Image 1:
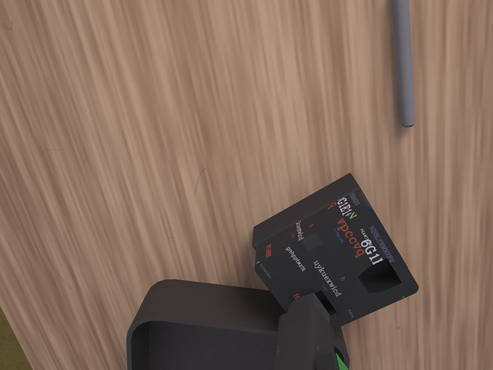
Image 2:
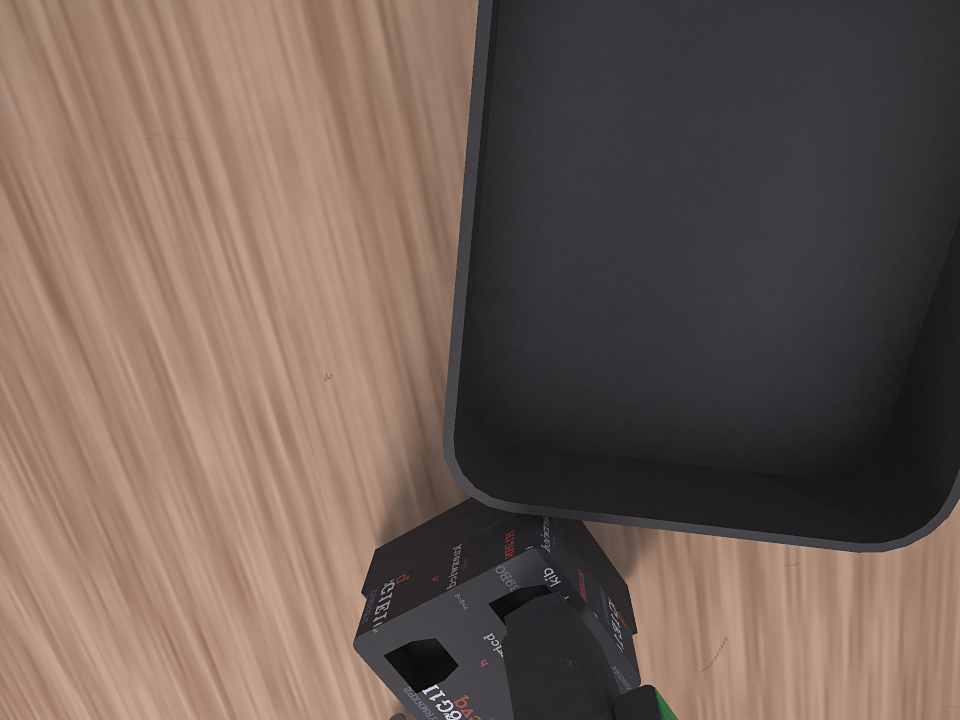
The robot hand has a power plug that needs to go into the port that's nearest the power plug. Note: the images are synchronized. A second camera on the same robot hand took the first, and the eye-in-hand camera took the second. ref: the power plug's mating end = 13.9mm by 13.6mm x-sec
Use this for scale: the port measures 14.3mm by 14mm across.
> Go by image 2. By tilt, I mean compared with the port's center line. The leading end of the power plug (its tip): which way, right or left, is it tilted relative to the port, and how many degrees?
Left, 9°

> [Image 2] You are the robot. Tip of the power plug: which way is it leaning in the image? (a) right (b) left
b

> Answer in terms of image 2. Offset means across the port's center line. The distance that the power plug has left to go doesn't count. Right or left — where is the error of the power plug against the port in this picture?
Right

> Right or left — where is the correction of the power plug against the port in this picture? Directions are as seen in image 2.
Left

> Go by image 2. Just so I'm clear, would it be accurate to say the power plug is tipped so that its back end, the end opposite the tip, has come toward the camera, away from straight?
Yes

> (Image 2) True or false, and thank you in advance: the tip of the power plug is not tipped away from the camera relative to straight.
False

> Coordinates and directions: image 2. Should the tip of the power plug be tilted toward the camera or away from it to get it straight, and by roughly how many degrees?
Toward the camera, 6°

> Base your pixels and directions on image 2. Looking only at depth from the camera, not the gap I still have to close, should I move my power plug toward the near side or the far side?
Toward the near side.

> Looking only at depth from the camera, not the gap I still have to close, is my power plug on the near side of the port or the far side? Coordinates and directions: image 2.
It's on the far side.

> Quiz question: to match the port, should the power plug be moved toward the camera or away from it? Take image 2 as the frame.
Toward it
